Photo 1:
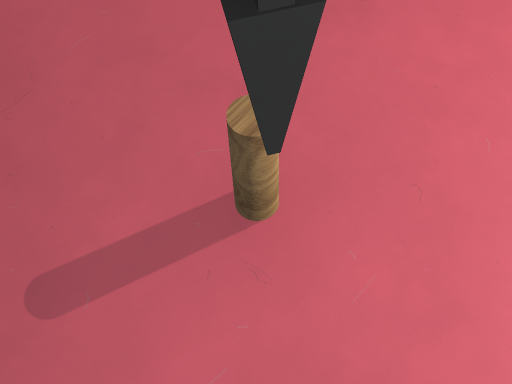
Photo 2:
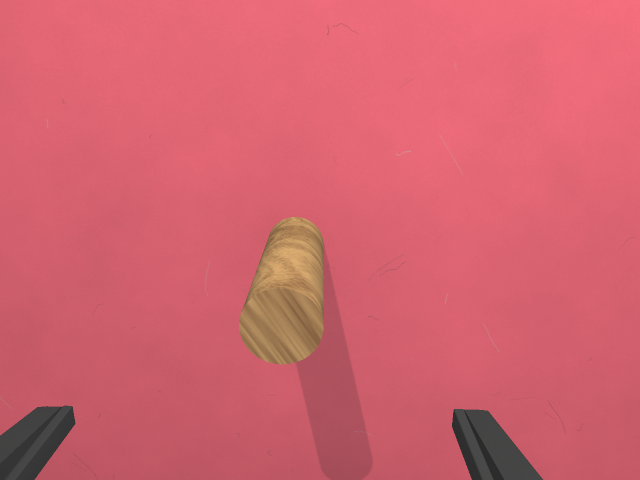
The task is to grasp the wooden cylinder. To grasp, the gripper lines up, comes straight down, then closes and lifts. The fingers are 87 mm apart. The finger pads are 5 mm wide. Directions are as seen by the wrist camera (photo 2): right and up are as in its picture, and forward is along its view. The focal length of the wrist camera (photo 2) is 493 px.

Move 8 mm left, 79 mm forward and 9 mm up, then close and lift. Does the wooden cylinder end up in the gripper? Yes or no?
No

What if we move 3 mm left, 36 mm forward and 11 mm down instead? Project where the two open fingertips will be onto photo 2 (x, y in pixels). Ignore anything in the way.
(125, 407) and (411, 409)

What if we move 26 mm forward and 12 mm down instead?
(121, 423) and (427, 426)

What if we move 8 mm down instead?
(75, 448) and (452, 451)

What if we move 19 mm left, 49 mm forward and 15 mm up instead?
(92, 316) and (355, 318)

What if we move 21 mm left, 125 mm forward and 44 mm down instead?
(159, 413) and (338, 414)

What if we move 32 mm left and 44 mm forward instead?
(43, 365) and (315, 367)
